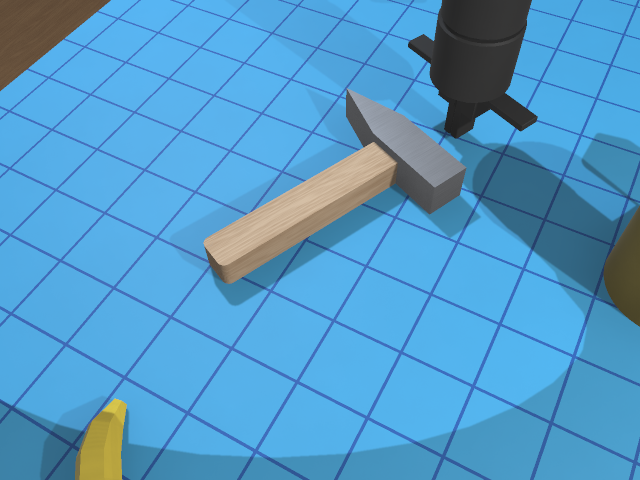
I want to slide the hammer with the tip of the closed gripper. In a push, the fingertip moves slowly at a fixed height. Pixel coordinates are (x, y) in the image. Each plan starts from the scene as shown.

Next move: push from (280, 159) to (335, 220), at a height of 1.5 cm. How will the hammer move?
It slides, and turns counterclockwise by about 30° (seen from above).

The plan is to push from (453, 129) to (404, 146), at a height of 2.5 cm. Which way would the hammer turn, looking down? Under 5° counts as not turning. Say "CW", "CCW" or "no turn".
no turn

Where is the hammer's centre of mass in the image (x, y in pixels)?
(396, 157)

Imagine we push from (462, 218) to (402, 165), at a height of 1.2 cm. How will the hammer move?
It slides along with almost no turn.

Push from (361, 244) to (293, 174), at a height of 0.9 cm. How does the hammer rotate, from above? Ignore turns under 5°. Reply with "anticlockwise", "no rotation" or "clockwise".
clockwise

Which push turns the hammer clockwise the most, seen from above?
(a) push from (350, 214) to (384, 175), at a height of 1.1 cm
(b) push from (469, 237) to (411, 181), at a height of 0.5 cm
(a)

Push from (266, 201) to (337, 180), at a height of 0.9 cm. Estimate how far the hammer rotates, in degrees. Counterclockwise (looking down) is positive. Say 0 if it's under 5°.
11

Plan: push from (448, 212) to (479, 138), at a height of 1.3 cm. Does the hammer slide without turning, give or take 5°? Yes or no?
No

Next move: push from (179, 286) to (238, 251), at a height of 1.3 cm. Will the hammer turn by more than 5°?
No

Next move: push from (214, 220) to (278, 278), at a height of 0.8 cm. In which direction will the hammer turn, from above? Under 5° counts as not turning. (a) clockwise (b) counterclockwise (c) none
b

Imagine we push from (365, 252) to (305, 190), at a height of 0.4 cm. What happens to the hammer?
It slides, and turns clockwise by about 30° (seen from above).

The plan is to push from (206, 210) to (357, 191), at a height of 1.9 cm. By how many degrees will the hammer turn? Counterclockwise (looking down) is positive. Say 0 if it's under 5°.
33

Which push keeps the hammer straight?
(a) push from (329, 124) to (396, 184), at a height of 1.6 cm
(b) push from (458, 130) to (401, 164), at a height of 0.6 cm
(b)
